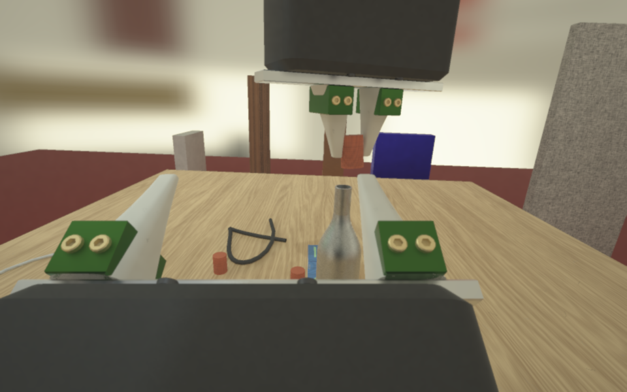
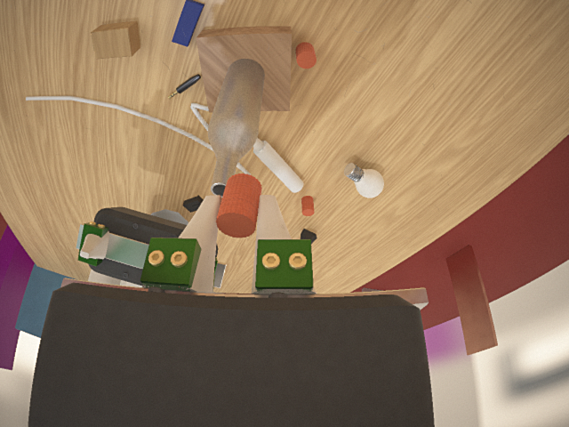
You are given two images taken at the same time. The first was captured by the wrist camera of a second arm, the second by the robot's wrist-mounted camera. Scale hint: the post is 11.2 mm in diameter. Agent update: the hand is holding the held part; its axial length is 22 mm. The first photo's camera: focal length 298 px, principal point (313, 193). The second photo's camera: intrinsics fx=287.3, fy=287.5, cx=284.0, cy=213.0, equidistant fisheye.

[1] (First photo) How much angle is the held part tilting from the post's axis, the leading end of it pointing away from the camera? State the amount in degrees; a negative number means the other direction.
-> -3
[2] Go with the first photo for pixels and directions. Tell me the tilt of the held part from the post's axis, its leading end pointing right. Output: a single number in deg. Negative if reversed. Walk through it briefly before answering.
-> Leading end at (352, 166)
20 mm back along its center line: (351, 138)
If it were straight, that would be at (354, 138)
The difference has a component of 2.9 px left
At about 1.46 px/mm, that's 2.9 / 1.46 = 2.0 mm
Its back end leans asin(2.0 / 20) = 6° that way, so its leading end points right
Final answer: 6
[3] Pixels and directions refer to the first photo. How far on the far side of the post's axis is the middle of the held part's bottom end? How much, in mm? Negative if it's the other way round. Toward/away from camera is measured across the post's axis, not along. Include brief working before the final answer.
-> The first photo: leading end at (352, 166), post at (343, 186)
The second photo: leading end at (244, 186), post at (221, 190)
Let g be the gap along the axis, d the offset away from the first photo's camera, and s the offset to the right in the first photo
s ≈ 5.1 mm
In the first photo it looks 14.4 mm out along the axis: 0.96 g + 0.27 d = 14.4
In the second photo it looks -3.4 mm out along the axis: 0.77 g - 0.61 d + 0.16 s = -3.4
Solving: g = 9.6 mm, d = 19.1 mm
Final answer: 19.1
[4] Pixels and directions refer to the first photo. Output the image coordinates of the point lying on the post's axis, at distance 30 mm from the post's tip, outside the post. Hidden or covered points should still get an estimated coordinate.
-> (346, 141)
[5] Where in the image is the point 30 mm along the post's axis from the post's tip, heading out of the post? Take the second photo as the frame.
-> (212, 242)
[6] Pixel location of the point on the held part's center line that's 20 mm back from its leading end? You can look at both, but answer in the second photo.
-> (236, 221)
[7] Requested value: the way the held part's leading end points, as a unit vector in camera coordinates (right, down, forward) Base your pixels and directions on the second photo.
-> [0.06, -0.75, 0.66]
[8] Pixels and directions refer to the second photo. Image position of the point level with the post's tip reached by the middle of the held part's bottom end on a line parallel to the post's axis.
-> (246, 171)
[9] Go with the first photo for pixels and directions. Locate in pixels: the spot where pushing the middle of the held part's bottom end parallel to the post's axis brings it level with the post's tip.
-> (351, 179)
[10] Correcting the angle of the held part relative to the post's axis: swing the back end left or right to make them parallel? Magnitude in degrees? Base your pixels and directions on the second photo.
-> right, 5°
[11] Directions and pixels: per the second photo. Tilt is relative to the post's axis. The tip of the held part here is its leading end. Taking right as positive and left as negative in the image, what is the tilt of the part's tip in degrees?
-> 5°
